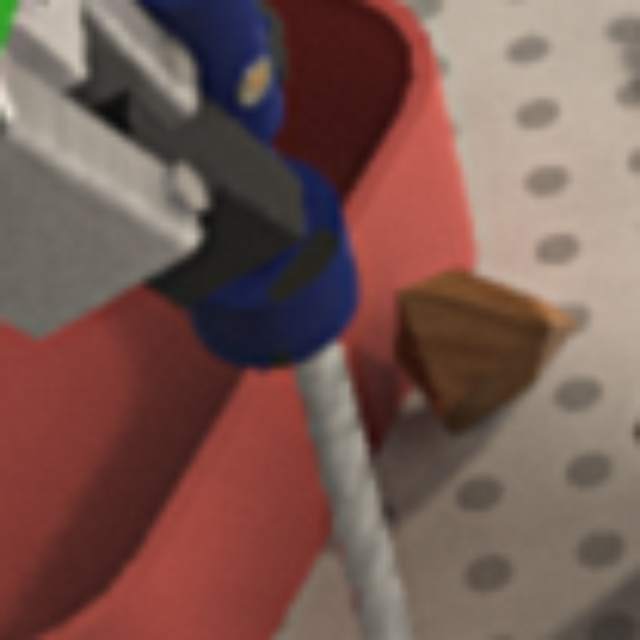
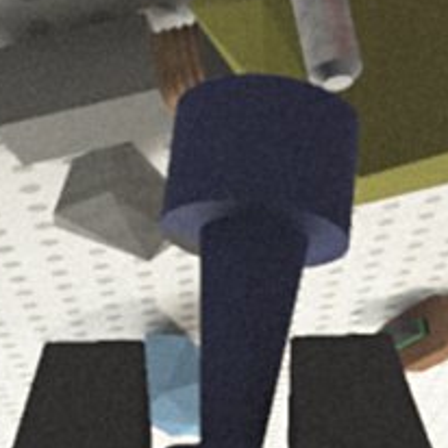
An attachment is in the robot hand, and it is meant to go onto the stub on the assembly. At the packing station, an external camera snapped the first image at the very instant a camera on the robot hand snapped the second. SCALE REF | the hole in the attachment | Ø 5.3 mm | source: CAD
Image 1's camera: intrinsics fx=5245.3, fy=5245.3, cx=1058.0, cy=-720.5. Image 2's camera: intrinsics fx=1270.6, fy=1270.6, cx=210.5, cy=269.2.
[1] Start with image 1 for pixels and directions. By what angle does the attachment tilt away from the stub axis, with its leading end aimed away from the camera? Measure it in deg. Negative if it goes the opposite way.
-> 15.8

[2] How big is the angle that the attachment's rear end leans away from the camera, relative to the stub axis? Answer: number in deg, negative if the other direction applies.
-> -15.8

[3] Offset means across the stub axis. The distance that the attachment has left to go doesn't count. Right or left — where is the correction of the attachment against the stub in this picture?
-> Right

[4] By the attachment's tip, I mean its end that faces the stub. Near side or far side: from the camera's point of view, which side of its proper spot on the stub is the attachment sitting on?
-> Near side

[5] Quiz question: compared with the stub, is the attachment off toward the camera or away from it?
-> Toward it
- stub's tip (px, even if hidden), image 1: (293, 267)
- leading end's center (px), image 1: (274, 297)
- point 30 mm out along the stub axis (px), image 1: (233, 33)
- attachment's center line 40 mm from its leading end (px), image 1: (208, 62)
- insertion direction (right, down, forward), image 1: [0.11, 0.84, 0.53]
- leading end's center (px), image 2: (267, 116)
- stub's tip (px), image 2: (338, 83)
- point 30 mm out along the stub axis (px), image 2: (407, 393)
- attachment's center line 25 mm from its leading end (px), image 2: (238, 383)
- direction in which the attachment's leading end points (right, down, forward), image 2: [0.11, -0.94, 0.32]
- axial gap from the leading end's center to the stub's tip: 3 mm
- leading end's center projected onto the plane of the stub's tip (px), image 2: (261, 86)
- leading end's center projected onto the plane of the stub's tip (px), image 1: (280, 320)

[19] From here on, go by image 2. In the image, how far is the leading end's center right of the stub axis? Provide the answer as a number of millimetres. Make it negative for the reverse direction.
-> -7

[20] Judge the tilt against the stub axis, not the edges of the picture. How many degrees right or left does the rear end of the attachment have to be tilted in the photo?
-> 15.8° right.
